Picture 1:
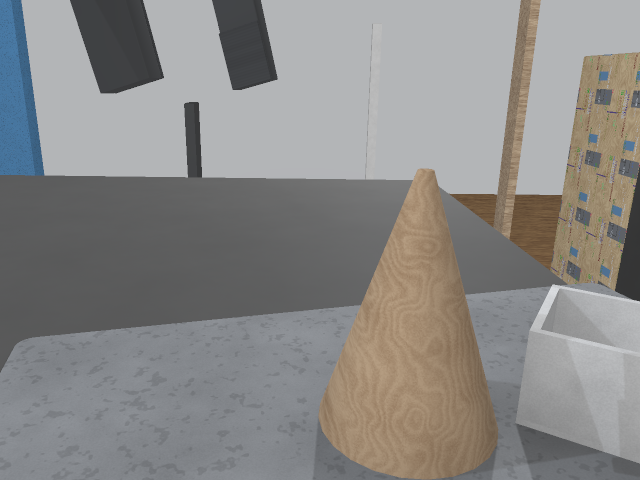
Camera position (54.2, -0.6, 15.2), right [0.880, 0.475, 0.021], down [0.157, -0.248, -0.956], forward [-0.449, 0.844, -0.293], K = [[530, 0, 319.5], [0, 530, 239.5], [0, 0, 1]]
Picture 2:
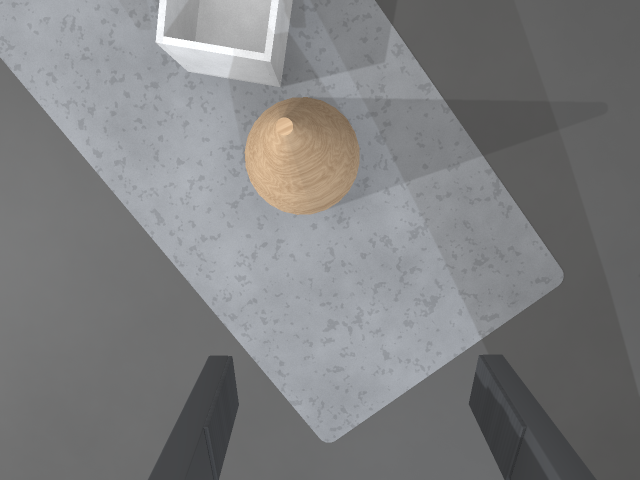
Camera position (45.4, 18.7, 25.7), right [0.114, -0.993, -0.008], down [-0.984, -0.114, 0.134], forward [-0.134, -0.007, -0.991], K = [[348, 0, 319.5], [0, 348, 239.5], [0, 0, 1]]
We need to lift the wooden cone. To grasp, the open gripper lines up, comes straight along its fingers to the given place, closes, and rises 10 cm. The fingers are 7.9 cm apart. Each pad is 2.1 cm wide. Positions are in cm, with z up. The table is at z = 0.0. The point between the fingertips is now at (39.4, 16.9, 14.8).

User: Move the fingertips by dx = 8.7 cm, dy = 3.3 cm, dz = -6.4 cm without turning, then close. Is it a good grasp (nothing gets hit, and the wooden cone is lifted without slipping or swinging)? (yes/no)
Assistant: yes
